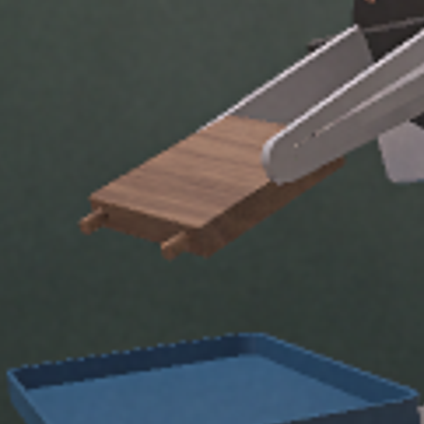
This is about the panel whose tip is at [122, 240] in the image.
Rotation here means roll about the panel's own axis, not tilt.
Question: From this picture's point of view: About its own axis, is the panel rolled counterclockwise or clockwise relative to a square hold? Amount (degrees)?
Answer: clockwise, 15°
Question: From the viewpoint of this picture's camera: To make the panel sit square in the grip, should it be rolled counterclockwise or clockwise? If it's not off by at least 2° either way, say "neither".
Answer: counterclockwise
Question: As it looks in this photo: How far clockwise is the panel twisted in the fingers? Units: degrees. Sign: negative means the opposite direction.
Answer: 15
